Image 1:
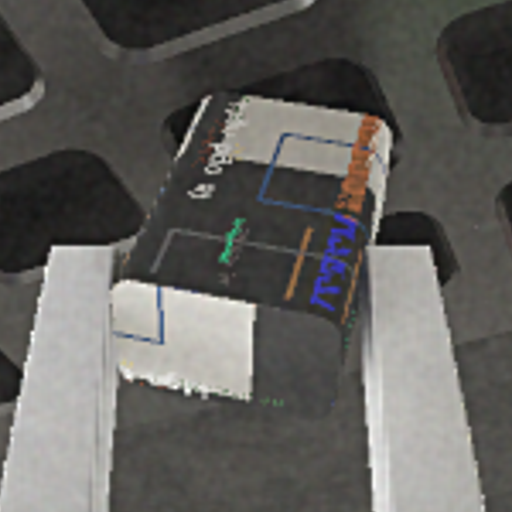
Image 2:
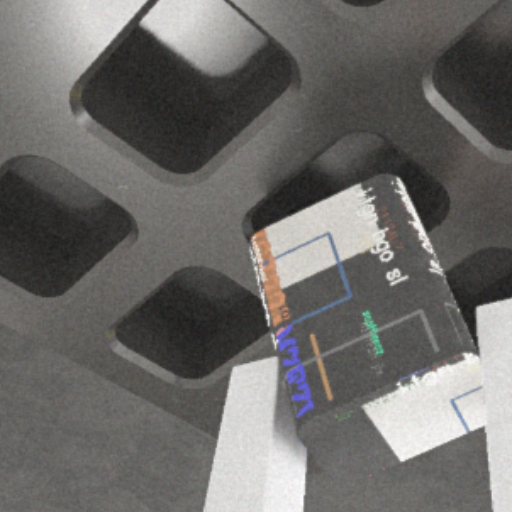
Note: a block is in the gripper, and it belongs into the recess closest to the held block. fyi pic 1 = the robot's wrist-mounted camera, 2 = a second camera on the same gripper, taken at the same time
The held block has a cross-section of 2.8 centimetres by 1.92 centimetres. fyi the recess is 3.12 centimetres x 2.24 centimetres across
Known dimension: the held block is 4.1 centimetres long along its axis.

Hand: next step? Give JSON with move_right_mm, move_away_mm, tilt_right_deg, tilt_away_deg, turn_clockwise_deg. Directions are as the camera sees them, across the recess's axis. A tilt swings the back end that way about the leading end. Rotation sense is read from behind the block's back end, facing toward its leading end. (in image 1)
{"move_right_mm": -1.4, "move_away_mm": 1.0, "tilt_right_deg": 14, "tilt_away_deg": 7, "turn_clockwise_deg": -24}
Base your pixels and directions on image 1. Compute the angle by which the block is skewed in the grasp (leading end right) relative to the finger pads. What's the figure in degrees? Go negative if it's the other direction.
14
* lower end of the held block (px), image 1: (293, 156)
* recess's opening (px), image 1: (283, 141)
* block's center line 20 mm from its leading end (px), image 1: (262, 244)
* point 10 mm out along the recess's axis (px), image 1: (285, 188)
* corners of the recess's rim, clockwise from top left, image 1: (158, 123), (355, 56), (403, 161), (220, 216)
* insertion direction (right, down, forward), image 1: [0.00, -0.76, 0.64]
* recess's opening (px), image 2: (344, 217)
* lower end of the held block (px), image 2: (339, 240)
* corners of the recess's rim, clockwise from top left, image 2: (238, 228), (362, 126), (453, 205), (330, 293)
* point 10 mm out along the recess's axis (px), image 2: (342, 256)
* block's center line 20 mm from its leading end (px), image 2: (367, 322)
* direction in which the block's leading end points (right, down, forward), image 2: [-0.26, -0.74, 0.62]
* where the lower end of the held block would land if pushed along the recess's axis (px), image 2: (340, 223)
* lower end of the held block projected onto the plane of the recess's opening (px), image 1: (292, 136)
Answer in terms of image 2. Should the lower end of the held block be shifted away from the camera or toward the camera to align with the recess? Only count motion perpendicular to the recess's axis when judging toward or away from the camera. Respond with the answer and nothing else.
toward
